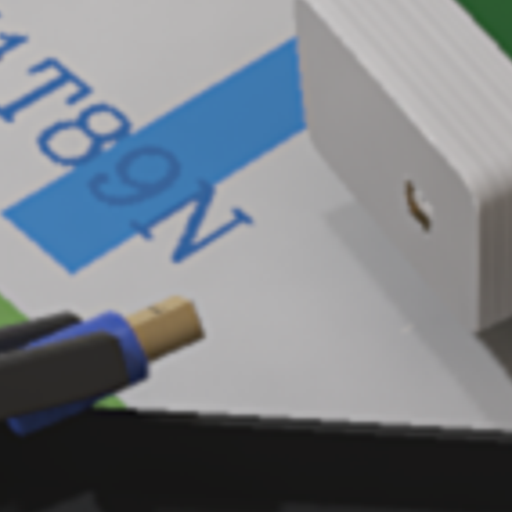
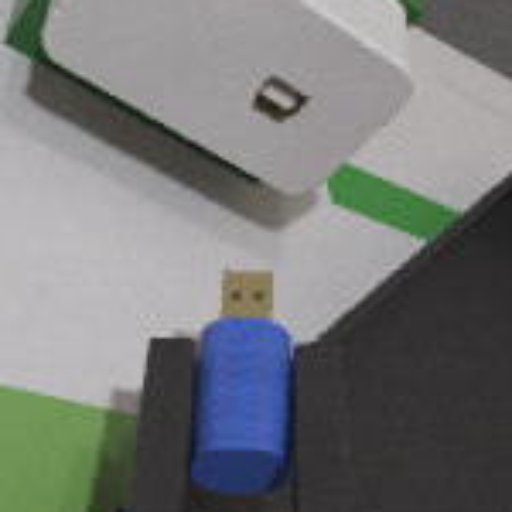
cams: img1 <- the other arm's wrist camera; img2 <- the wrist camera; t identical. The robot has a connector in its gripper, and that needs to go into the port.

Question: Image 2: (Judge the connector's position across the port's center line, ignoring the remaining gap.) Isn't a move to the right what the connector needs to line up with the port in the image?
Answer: Yes
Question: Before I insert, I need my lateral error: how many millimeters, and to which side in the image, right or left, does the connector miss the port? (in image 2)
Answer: 4.6 mm, left
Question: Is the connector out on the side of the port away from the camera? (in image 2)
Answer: Yes
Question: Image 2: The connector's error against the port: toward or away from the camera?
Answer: Away
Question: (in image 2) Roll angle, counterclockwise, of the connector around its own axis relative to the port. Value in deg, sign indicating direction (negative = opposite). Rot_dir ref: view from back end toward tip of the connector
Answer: 34
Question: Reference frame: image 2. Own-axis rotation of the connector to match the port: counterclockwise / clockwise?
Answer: Clockwise
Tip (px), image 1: [193, 316]
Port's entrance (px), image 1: [418, 208]
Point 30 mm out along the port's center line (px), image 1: [273, 272]
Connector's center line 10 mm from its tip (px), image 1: [141, 339]
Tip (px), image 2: [247, 285]
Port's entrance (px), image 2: [278, 101]
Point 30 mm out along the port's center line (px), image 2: [276, 210]
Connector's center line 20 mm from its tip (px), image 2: [243, 381]
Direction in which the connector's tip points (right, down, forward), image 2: [0.01, -0.77, 0.64]
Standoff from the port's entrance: 45.4 mm
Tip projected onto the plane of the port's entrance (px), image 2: [254, 111]
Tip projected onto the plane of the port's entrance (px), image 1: [412, 219]
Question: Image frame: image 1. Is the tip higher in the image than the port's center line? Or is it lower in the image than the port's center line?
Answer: Lower
